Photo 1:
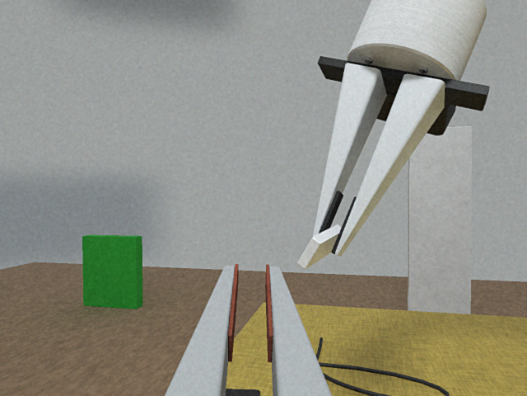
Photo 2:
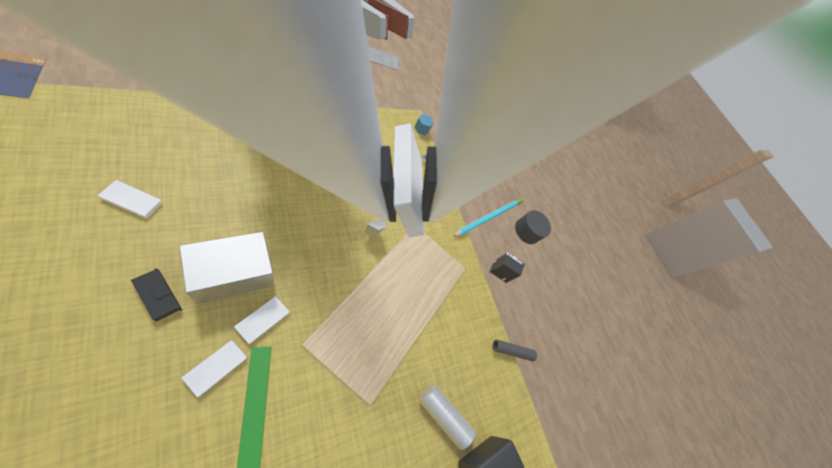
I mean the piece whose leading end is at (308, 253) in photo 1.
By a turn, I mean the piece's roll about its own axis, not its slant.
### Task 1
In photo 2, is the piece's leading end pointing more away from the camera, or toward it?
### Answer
away
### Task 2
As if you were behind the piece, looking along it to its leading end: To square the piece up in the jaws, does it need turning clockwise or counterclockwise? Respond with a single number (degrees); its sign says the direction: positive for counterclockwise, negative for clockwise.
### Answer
-14
